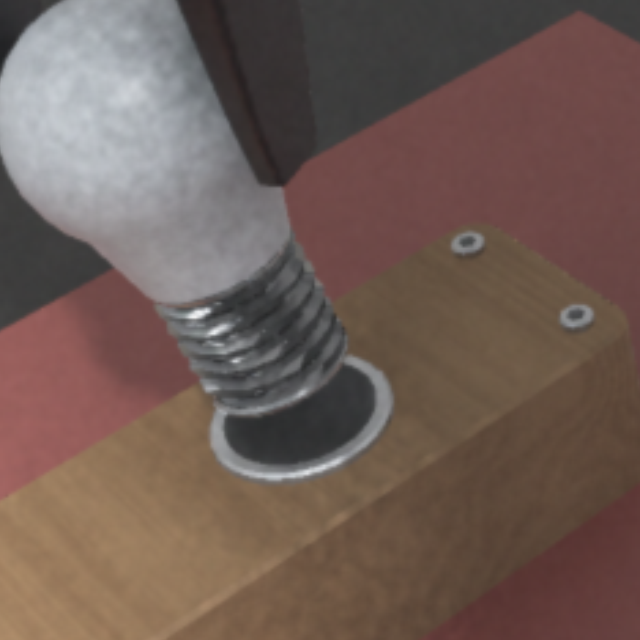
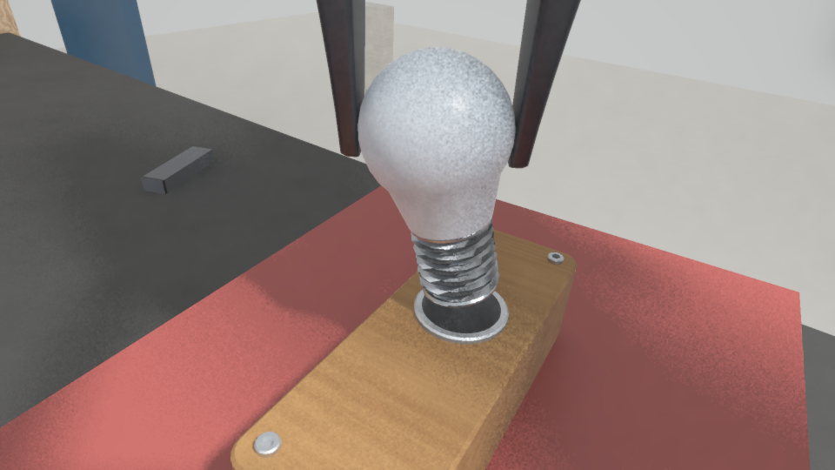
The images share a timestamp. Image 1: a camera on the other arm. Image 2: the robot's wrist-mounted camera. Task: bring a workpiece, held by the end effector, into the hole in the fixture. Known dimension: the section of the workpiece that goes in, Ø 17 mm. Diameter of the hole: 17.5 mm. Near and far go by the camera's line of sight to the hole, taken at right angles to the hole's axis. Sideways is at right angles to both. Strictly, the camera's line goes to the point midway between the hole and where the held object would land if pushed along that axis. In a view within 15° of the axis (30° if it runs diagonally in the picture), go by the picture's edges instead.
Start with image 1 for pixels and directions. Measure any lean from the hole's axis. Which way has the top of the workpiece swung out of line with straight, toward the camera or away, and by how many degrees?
Away from the camera, 8°

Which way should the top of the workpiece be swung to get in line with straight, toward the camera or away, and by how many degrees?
Toward the camera, 8°

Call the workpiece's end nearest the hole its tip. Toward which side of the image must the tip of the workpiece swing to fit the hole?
Left

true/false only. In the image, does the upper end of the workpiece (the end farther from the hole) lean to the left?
true

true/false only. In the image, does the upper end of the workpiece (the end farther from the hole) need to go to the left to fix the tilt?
false

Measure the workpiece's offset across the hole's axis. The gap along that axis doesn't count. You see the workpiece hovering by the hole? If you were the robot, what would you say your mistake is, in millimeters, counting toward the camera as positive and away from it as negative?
-0.7 mm

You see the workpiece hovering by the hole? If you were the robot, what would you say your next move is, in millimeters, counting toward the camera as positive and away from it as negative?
+0.7 mm
